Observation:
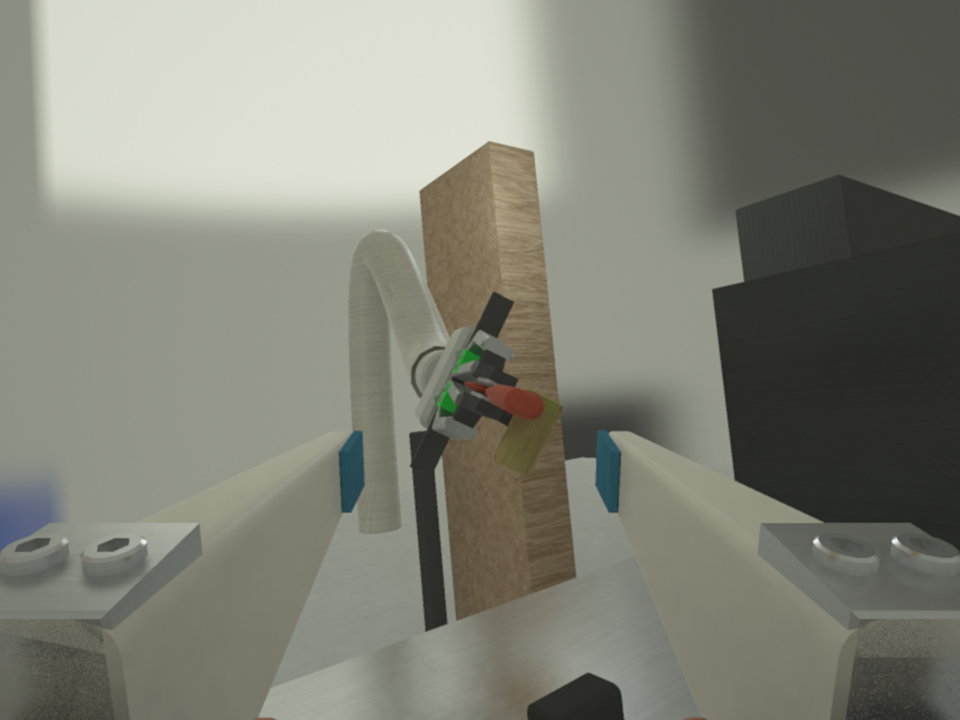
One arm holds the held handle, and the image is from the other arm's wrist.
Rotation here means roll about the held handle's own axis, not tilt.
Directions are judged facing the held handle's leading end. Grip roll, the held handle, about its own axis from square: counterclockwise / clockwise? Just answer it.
counterclockwise
